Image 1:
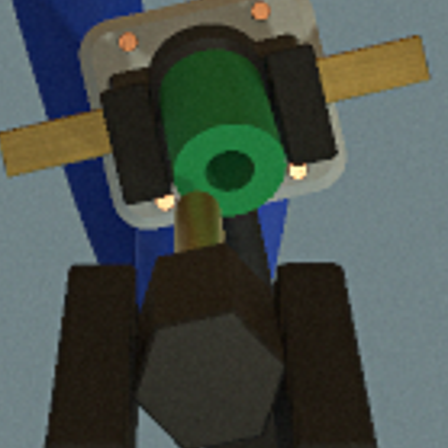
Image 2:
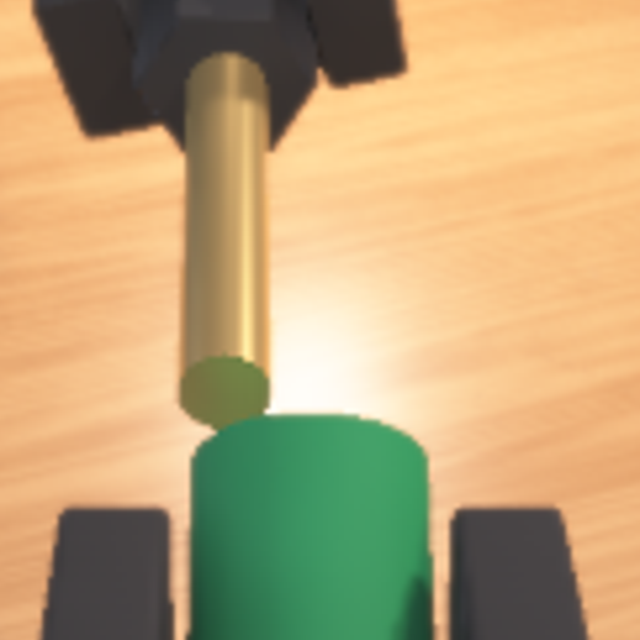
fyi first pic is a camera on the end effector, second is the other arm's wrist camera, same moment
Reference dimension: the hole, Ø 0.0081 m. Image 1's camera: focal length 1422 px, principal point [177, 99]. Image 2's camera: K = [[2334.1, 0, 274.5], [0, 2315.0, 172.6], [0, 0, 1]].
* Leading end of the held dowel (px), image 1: [197, 213]
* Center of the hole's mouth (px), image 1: [229, 171]
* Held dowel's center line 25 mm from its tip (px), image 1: [200, 257]
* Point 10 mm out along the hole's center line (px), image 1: [239, 208]
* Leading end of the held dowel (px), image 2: [224, 393]
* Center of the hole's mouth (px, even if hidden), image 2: [309, 466]
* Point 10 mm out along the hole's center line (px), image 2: [309, 352]
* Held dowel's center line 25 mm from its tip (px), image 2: [225, 213]
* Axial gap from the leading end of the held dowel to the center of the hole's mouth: 4.5 mm
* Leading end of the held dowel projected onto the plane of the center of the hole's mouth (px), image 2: [223, 446]
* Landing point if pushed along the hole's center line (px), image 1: [194, 196]

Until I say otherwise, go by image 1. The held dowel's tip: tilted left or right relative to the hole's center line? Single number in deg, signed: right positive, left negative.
1

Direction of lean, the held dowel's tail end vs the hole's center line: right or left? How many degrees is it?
1° left

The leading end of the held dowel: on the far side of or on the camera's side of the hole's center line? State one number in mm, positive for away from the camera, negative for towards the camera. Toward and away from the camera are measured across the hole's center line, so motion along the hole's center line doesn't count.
3.4

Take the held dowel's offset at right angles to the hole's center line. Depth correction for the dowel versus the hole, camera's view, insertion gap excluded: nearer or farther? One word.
nearer

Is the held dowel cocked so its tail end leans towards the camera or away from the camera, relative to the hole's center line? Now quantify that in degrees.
24° towards

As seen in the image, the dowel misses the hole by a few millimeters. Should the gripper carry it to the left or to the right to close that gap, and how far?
To the right, 6.5 mm

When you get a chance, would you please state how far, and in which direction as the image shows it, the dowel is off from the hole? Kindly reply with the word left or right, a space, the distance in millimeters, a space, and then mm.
left 6.5 mm
